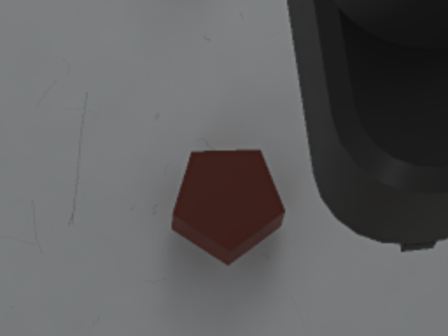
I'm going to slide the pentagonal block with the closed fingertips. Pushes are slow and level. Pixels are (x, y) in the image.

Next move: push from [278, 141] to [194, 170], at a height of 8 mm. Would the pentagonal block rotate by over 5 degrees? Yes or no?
Yes
